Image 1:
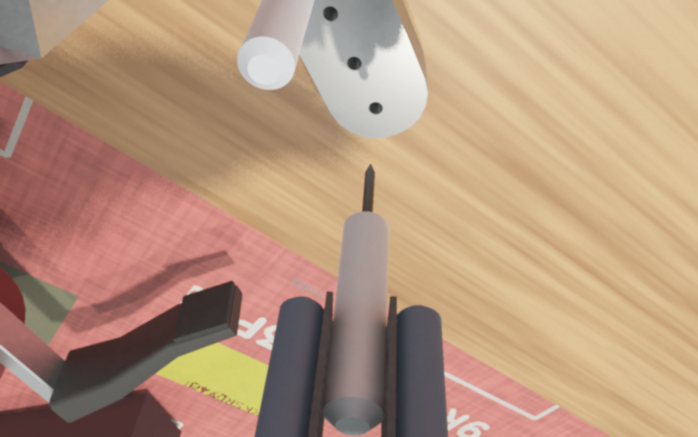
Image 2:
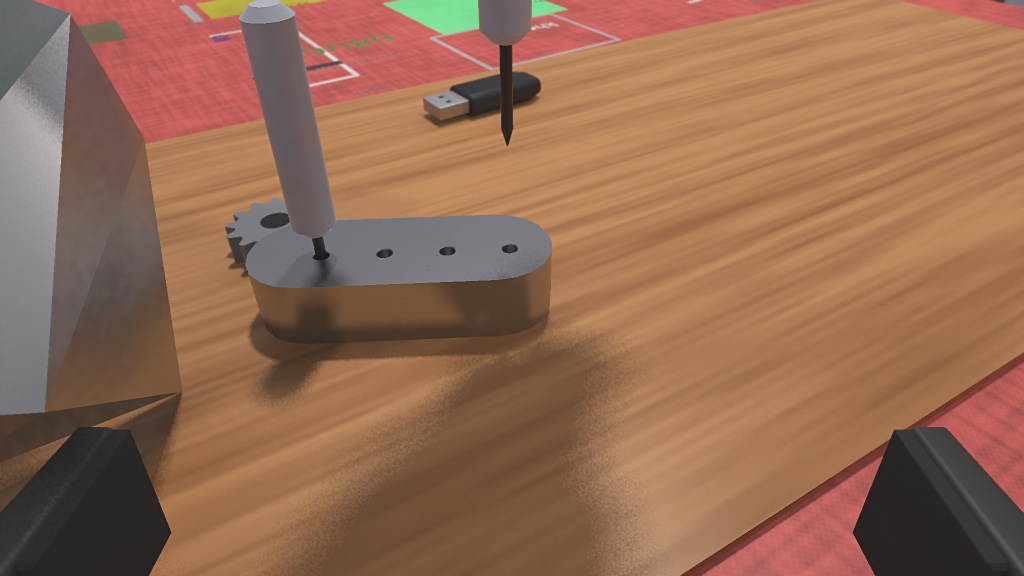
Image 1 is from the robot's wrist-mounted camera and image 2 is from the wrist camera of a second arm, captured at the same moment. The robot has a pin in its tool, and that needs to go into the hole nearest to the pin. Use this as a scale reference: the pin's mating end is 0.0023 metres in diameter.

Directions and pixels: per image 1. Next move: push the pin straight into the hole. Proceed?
Yes. It's lined up and straight, so push it straight in.
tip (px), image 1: [370, 164]
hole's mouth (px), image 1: [375, 108]
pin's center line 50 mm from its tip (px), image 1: [358, 346]
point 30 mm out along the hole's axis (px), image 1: [371, 180]
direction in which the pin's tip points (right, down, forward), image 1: [0.07, -0.65, 0.76]
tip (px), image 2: [507, 145]
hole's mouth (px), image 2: [509, 248]
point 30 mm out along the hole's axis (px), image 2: [507, 114]
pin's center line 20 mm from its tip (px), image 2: [505, 38]
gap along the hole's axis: 23.9 mm
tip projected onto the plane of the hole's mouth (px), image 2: [509, 249]
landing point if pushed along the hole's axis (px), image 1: [374, 108]
